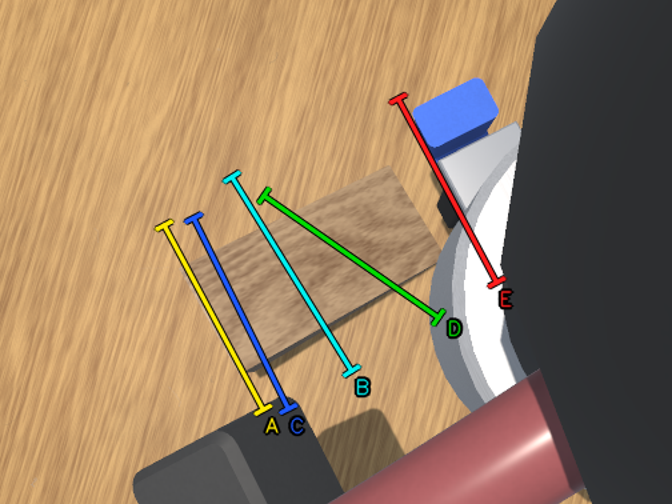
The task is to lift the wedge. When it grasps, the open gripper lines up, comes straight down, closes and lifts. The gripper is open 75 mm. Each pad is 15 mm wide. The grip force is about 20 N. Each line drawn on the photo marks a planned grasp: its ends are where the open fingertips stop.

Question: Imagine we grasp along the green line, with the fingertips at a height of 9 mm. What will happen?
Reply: It slips out of the fingers as they lift.
